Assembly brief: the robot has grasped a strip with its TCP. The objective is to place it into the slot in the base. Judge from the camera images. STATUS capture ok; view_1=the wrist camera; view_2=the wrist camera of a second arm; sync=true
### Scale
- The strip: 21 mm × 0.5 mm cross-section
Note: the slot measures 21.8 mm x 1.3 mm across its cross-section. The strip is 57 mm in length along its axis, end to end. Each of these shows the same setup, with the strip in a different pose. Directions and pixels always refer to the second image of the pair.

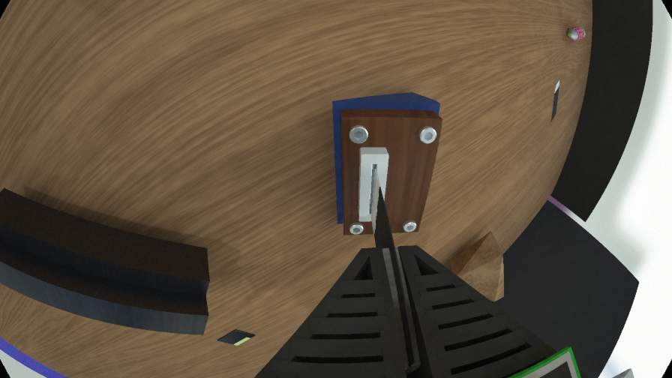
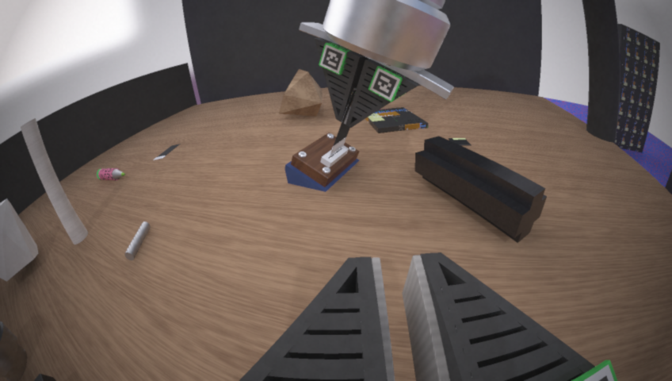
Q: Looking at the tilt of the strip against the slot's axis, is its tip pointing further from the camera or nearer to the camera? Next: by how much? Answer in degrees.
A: 0°
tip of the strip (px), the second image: (336, 150)
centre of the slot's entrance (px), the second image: (335, 152)
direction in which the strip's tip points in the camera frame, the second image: [-0.28, 0.68, 0.68]

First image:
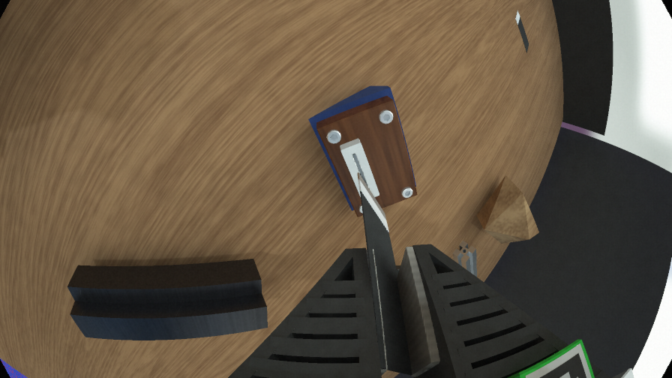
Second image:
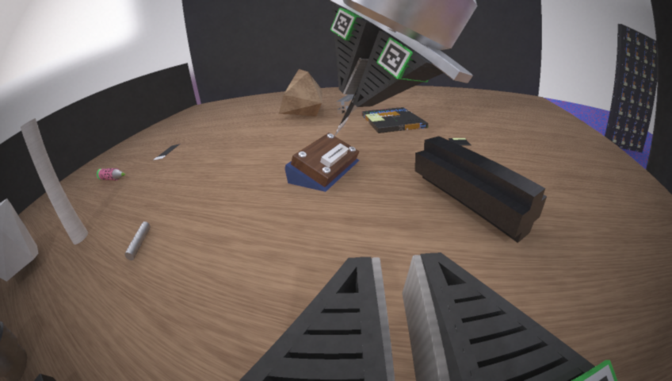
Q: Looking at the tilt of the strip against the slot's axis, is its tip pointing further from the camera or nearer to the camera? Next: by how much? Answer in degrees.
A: 2° further
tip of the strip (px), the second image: (339, 130)
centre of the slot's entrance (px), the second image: (335, 152)
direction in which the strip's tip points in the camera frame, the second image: [-0.36, 0.62, 0.69]

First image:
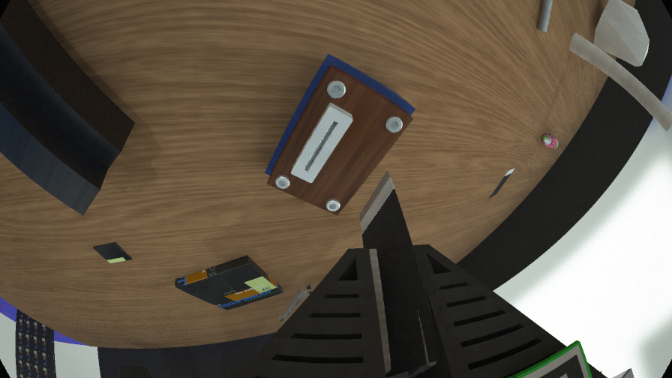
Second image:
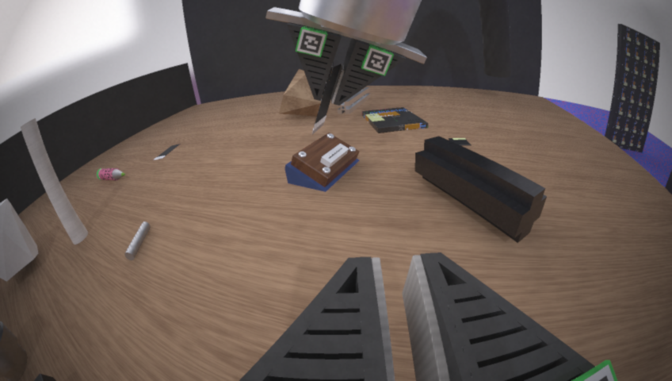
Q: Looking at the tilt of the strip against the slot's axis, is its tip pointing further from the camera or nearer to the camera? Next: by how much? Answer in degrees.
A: 0°
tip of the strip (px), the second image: (317, 129)
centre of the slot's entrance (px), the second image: (335, 152)
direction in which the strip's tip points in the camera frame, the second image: [-0.27, 0.69, 0.67]

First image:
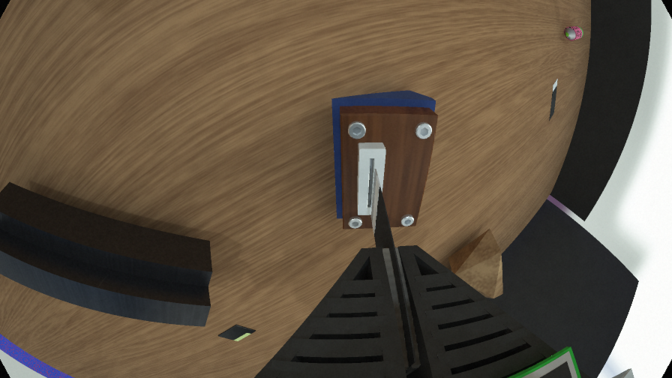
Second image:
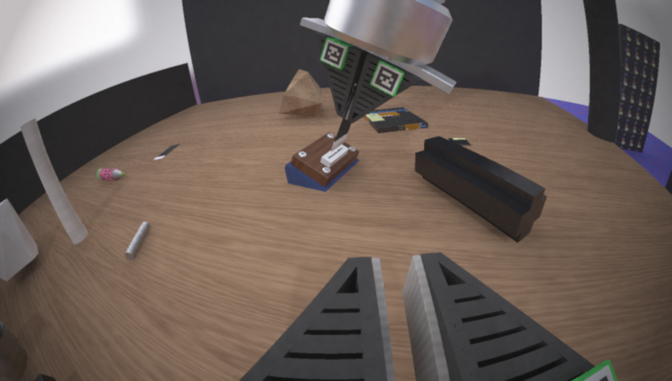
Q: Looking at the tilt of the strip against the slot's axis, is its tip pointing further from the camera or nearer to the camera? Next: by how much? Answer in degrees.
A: 0°
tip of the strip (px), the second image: (337, 147)
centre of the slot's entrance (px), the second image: (335, 152)
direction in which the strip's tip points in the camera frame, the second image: [-0.29, 0.68, 0.68]

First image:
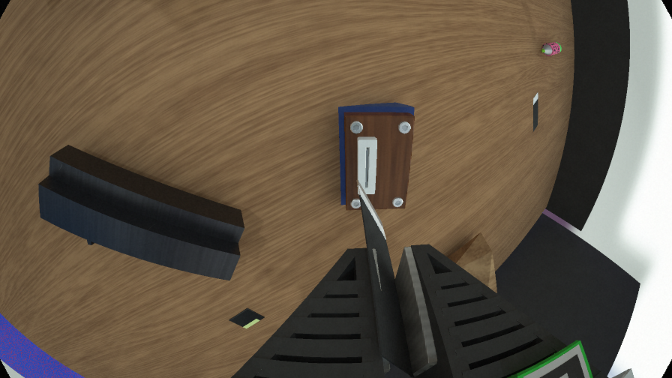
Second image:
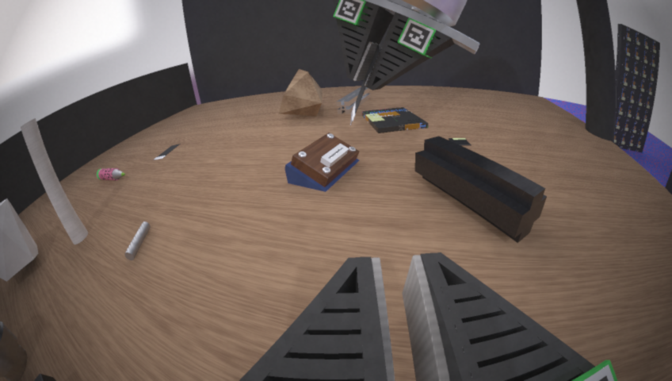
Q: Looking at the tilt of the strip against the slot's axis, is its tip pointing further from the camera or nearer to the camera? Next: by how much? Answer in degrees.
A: 0°
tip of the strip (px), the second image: (351, 119)
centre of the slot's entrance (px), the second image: (335, 152)
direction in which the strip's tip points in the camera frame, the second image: [-0.28, 0.68, 0.68]
